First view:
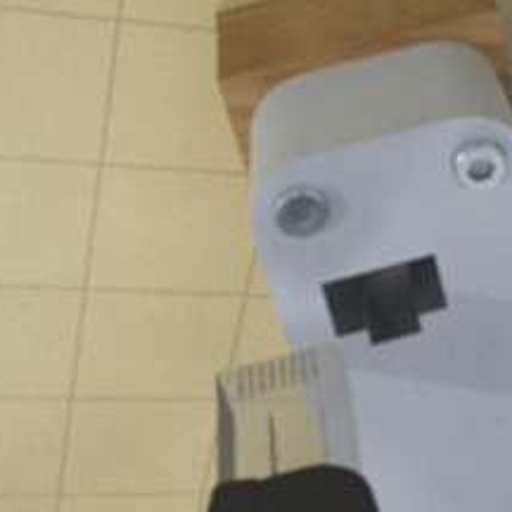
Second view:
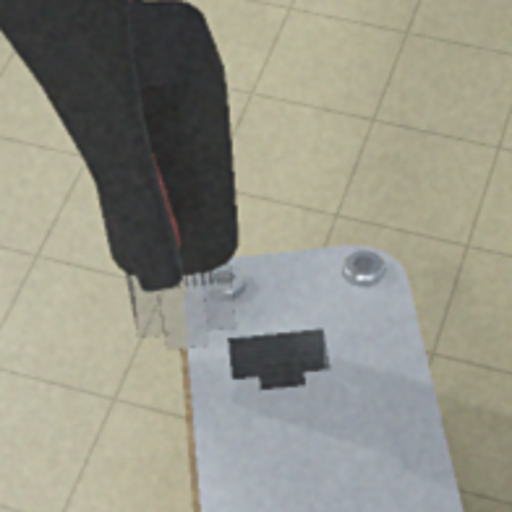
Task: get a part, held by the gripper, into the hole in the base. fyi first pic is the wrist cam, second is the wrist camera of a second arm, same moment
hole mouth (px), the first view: (385, 296)
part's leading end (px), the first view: (284, 376)
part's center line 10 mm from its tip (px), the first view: (291, 467)
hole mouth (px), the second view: (278, 353)
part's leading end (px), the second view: (185, 311)
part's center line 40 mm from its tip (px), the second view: (148, 56)
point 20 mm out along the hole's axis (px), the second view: (270, 231)
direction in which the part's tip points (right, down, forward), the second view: [0.01, 0.49, 0.87]
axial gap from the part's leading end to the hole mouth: 8.5 mm
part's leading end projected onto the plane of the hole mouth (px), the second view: (192, 360)
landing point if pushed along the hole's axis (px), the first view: (283, 319)
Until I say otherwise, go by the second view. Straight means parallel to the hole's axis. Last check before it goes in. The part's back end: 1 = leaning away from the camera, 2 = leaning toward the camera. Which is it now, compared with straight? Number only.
2
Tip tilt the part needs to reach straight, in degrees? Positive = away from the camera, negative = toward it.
-9°
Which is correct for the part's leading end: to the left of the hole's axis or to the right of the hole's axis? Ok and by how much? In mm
left, 10.8 mm
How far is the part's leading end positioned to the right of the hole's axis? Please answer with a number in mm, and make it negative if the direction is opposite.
-10.8
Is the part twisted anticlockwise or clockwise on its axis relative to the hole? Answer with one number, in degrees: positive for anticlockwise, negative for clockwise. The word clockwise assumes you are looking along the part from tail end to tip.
0
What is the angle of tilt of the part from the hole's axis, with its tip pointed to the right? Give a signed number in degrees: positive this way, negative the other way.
0
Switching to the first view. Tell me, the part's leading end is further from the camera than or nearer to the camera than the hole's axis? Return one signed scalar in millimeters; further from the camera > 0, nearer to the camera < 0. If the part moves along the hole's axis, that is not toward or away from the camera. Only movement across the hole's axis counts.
1.3
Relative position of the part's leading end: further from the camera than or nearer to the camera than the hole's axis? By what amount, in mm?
further, 1.3 mm
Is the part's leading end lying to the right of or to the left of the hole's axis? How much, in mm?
left, 10.7 mm
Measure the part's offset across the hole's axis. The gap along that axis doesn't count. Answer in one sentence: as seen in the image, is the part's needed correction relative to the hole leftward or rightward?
Its needed correction is rightward.
